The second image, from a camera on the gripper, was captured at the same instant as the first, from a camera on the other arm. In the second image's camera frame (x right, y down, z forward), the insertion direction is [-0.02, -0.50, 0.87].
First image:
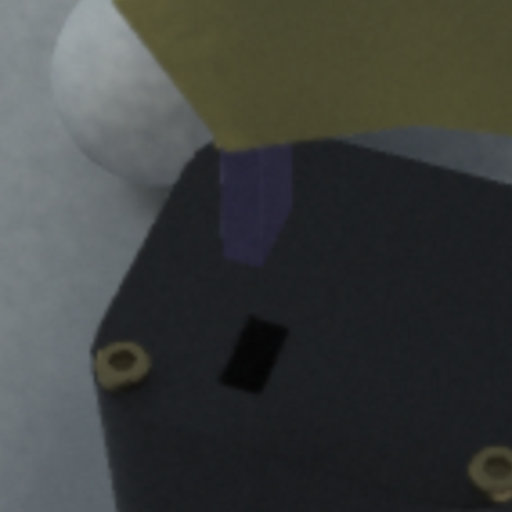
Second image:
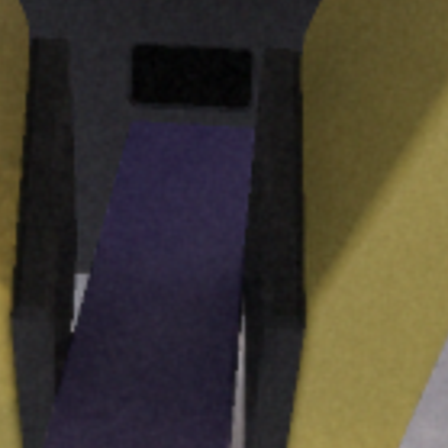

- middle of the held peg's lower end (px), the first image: [258, 234]
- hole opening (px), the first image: [254, 353]
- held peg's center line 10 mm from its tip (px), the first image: [257, 164]
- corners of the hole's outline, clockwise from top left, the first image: [249, 314], [290, 325], [260, 393], [217, 381]
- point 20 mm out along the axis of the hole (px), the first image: [250, 236]
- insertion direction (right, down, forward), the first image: [0.02, 0.51, 0.86]
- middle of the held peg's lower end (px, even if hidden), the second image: [193, 149]
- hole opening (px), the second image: [191, 77]
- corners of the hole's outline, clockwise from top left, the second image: [132, 45], [253, 51], [250, 109], [131, 103]
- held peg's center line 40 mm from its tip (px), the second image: [151, 386]
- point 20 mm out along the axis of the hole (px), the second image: [186, 157]
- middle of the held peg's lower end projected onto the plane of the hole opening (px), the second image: [197, 66]
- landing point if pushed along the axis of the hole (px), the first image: [262, 358]
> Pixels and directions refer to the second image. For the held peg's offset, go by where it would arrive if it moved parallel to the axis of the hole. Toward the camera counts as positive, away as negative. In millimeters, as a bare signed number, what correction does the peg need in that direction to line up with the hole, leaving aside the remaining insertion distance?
-1.0
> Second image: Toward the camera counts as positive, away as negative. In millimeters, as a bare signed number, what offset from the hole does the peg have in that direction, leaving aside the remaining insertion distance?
1.0
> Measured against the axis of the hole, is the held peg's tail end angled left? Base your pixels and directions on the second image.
yes
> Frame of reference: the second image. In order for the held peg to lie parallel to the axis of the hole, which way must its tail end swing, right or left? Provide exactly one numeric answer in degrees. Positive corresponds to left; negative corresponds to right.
-2.4
